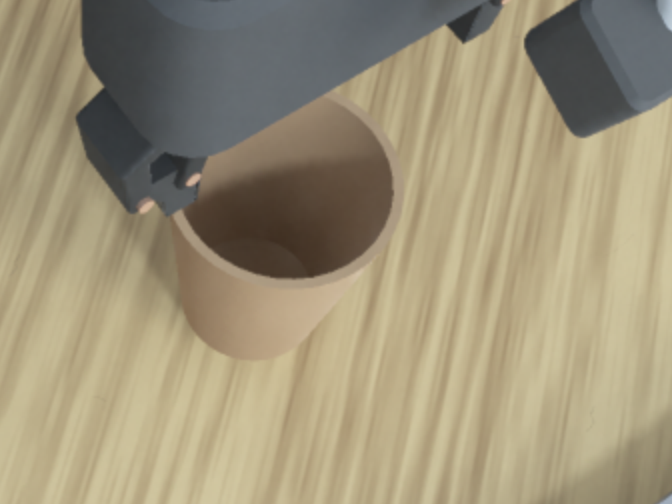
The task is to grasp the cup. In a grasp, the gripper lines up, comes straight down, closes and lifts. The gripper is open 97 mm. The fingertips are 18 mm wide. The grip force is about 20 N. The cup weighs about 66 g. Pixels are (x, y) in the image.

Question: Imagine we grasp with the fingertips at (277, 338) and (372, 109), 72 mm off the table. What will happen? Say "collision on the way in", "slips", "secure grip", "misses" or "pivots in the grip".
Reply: secure grip
